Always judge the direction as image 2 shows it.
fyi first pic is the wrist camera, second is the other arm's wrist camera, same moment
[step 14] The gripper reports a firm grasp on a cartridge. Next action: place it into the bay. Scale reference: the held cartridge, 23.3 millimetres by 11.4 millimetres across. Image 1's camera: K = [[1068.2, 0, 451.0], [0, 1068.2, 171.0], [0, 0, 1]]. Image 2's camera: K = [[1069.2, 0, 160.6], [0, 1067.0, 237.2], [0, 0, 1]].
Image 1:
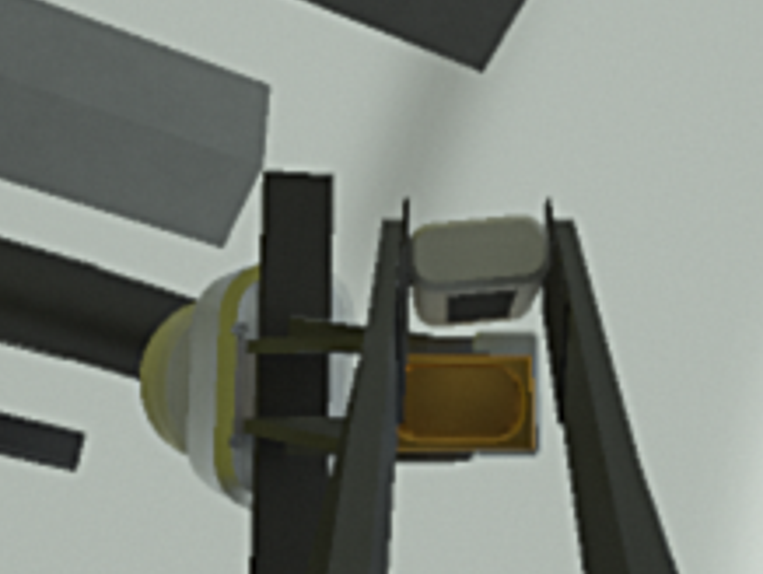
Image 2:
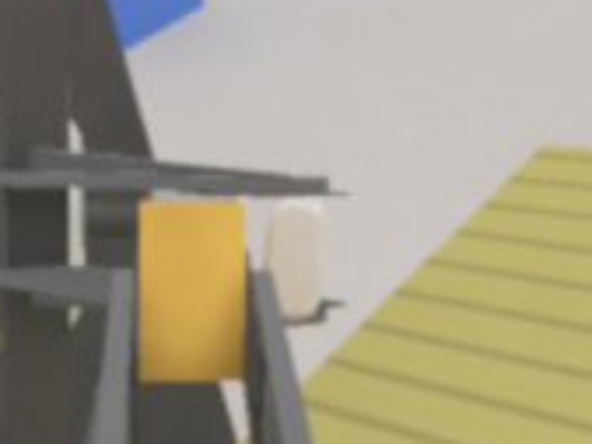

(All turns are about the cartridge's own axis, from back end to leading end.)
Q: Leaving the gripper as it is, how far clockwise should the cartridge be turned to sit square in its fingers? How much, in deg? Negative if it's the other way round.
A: -6

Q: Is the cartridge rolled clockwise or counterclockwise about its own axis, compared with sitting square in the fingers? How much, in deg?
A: Clockwise, 6°
